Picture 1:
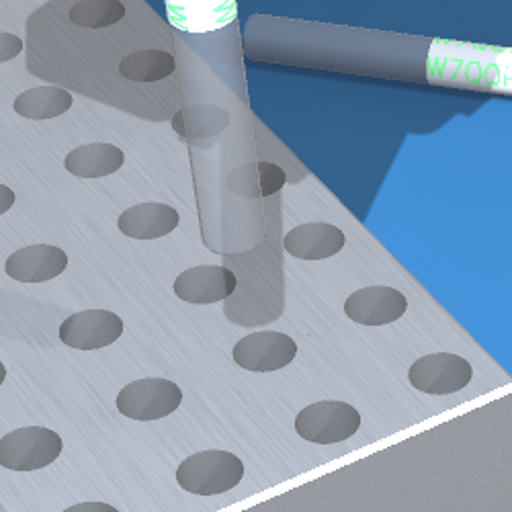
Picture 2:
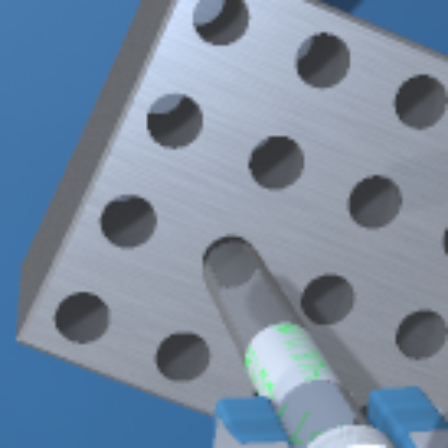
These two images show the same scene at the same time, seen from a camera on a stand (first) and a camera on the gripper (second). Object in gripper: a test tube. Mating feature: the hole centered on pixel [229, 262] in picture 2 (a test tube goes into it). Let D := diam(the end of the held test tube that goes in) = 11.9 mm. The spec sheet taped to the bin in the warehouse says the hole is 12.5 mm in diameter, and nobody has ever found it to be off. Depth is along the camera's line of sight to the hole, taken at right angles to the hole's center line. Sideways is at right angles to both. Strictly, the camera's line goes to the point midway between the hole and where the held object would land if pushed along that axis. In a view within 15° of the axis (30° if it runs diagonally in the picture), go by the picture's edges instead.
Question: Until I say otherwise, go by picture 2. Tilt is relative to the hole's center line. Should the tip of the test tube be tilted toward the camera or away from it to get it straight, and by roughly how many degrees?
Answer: Away from the camera, 2°
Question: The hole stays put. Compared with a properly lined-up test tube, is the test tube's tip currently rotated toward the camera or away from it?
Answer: The tip is rotated 2° toward the camera.
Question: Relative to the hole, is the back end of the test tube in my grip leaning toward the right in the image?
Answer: Yes
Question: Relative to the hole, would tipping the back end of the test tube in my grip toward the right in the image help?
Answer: No
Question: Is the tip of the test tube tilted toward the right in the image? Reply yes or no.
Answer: no
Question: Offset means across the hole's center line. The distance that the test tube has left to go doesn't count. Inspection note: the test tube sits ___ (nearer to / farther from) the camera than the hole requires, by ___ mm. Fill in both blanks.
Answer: Nearer to, 10 mm
